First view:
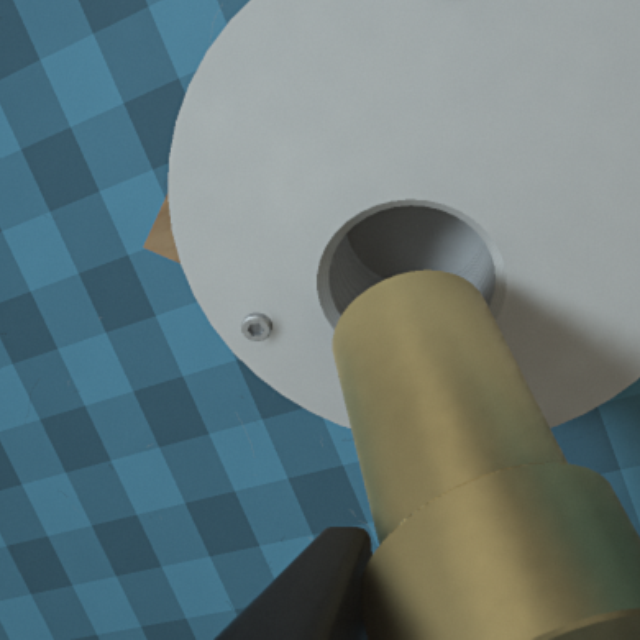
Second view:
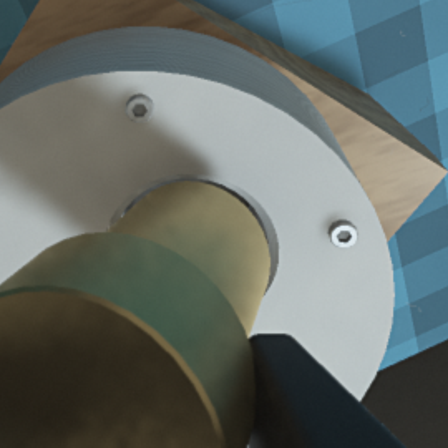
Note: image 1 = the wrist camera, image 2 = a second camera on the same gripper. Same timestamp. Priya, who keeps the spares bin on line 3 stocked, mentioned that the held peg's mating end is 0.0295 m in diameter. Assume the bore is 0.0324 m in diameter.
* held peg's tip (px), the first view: x=412, y=333
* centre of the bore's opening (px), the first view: x=413, y=286
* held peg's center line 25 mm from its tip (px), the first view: x=451, y=437
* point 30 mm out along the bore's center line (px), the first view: x=408, y=378
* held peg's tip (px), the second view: x=193, y=255
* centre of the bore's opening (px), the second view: x=190, y=253
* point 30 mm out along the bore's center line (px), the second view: x=195, y=349
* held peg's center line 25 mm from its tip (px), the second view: x=159, y=306
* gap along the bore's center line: 9.0 mm
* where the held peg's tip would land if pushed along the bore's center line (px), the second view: x=192, y=231
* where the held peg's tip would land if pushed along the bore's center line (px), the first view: x=413, y=309

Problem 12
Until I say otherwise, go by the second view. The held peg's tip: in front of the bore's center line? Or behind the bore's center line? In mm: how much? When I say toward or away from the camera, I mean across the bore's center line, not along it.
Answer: in front, 5.0 mm

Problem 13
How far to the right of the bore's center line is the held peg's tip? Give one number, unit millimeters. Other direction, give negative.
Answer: 0.6

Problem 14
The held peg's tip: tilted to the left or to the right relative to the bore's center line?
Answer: right

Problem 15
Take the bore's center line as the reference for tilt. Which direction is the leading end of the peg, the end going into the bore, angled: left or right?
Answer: right

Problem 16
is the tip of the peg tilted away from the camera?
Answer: yes

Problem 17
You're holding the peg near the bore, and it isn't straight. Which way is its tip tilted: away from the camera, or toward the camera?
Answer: away
